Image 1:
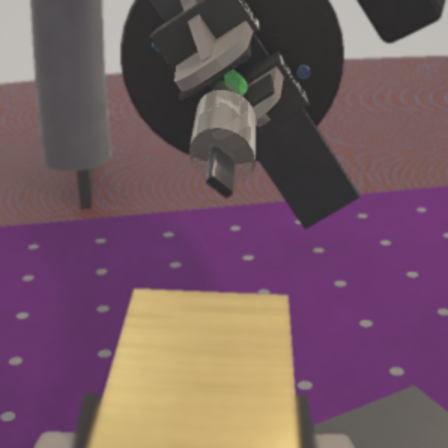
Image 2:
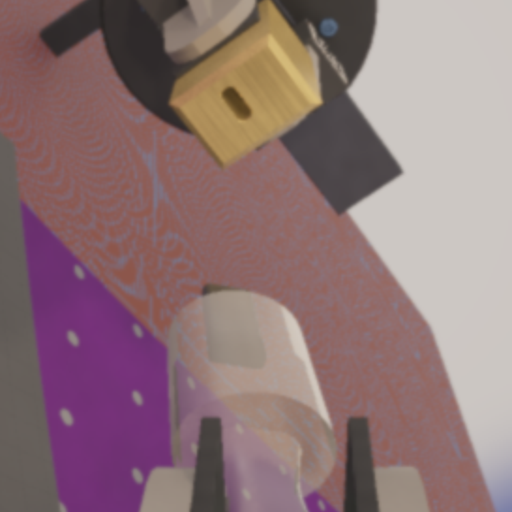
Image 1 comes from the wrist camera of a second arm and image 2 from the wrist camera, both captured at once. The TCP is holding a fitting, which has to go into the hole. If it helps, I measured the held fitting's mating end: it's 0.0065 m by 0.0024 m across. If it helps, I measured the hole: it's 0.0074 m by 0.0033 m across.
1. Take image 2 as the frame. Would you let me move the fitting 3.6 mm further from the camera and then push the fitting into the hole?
No. That move goes the wrong way. Tilt the fitting's back end 5.6 degrees to the left and 5.0 degrees further from the camera, pivoting on its tip. Turn it 40.4 degrees clockwise, as seen from its back end. Move the fitting 3.6 mm nearer to the camera. Then push it straight in.

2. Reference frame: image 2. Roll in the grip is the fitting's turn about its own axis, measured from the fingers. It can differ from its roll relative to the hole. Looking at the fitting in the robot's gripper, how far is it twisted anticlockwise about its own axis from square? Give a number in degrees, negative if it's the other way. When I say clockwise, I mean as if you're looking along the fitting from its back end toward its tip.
-14.1

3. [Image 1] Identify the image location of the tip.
(219, 187)

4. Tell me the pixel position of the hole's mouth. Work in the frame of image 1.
(219, 378)

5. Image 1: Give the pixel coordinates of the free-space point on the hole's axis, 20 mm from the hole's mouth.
(225, 296)

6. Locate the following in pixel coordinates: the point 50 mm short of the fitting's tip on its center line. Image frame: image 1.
(228, 94)

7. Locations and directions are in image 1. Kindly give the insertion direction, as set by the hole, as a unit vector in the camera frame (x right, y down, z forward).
[-0.05, 0.39, -0.92]

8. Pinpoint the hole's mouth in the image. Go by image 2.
(236, 104)

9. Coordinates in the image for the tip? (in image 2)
(226, 294)

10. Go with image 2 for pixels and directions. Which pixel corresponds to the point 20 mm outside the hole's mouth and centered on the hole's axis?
(233, 139)

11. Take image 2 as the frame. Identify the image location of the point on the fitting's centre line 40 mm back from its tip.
(260, 482)

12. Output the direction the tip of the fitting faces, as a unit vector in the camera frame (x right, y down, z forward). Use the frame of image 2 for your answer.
[-0.12, -0.30, 0.95]

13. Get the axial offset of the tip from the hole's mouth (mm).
67.4 mm

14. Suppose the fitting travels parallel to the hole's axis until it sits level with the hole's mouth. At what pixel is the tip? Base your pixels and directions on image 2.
(236, 121)

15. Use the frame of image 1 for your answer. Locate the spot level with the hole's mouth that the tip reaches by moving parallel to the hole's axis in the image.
(195, 390)

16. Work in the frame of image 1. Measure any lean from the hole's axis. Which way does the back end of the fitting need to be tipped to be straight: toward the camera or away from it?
The back end needs to be tipped away from the camera.
